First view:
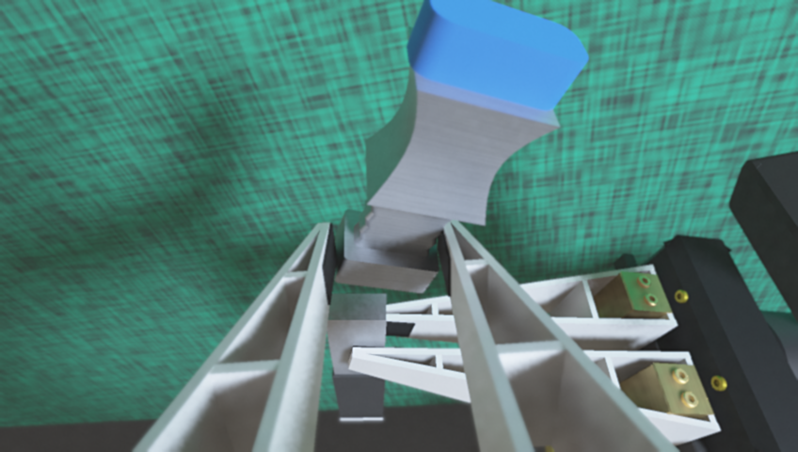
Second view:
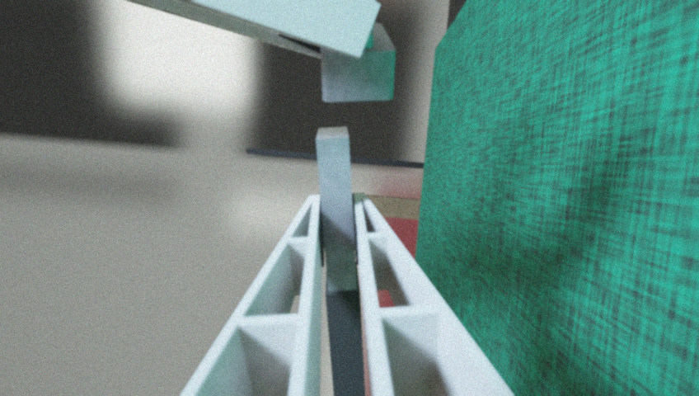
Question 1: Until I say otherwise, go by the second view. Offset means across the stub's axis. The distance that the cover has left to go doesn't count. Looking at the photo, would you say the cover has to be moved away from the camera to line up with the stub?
Yes
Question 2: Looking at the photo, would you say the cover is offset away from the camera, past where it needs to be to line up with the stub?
No
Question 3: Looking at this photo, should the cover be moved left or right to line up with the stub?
It should be moved left.
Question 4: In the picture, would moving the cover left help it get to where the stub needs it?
Yes
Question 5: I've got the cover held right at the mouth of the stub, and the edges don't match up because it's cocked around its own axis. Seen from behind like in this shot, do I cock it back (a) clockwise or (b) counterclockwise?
a
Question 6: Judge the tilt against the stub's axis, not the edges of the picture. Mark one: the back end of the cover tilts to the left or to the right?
right
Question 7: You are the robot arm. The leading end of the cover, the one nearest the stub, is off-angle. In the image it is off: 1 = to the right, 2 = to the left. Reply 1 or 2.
2
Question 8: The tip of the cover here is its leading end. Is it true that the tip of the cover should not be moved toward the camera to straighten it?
No
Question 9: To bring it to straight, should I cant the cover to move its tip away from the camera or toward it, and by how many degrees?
Tip toward the camera, 16.5°
